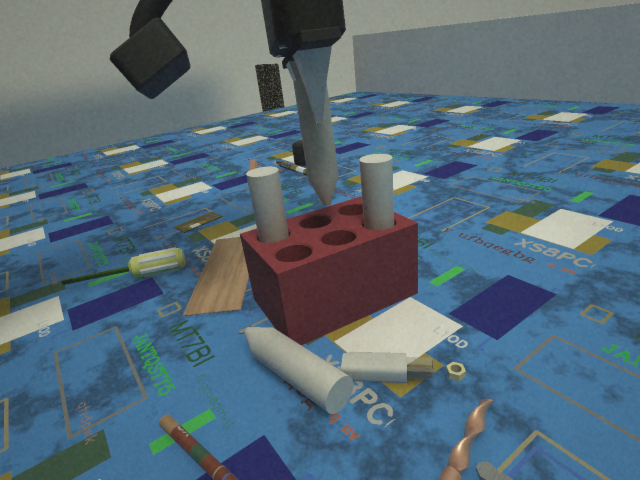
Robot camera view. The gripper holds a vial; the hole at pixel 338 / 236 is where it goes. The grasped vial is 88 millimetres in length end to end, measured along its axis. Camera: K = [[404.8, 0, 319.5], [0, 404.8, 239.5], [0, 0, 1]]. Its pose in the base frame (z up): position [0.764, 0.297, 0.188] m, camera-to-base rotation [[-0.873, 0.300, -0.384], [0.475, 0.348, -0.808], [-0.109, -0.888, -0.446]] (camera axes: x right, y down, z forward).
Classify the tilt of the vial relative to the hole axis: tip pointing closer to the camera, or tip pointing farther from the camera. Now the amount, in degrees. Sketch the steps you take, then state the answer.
If it were straight, the vial would be seen about 68° from end-on
It's seen about 77° from end-on
Its upper end leans 77 - 68 = 9° farther from the camera, so its tip points closer to the camera
=> Closer, 9°

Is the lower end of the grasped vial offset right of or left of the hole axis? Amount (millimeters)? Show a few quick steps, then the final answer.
Tip at (327, 204), hole at (338, 236)
Gap along the axis ≈ 15.3 mm
Pushed straight in, it lands at (329, 223)
Its miss has a component of 7.6 px left
Scale that way ≈ 1.37 px/mm
Offset = 7.6 / 1.37 = 5.5 mm
=> Left, 5.5 mm

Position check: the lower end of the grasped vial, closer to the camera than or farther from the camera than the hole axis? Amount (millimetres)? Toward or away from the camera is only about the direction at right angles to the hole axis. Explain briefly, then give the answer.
Tip at (327, 204), hole at (338, 236)
Gap along the axis ≈ 15.3 mm
Pushed straight in, it lands at (329, 223)
Its miss has a component of 13.7 px farther from the camera
Scale that way ≈ 0.58 px/mm
Offset = 13.7 / 0.58 = 23.6 mm
=> Farther, 23.6 mm

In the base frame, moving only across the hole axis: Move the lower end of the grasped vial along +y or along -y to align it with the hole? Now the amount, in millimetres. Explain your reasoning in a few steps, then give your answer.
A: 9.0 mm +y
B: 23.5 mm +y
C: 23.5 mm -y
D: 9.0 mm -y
Move right ≈ 5.5 mm, along [-0.89, 0.47, 0.00]
Move farther from the camera ≈ -23.5 mm, along [-0.47, -0.89, 0.00]
y: 5.5 × 0.47 + -23.5 × -0.89 = 23.5 mm
=> B

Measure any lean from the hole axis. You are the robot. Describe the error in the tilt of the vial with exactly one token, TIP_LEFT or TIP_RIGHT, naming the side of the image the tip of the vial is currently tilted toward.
TIP_RIGHT

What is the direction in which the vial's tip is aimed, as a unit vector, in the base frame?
[0.04, 0.15, -0.99]

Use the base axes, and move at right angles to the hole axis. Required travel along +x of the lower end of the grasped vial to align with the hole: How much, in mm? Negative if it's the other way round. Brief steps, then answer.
Move right ≈ 5.5 mm, along [-0.89, 0.47, 0.00]
Move farther from the camera ≈ -23.5 mm, along [-0.47, -0.89, 0.00]
x: 5.5 × -0.89 + -23.5 × -0.47 = 6.1 mm
=> 6.1

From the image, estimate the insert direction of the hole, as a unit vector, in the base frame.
[0.00, 0.00, -1.00]

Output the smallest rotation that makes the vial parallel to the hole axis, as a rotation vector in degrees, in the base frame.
[-9, 2, 0]
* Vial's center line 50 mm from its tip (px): (317, 136)
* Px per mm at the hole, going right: 1.4
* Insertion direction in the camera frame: [0.11, 0.89, 0.45]
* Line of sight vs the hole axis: 64°
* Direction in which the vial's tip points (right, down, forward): [0.14, 0.94, 0.30]
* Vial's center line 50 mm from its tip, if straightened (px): (319, 137)
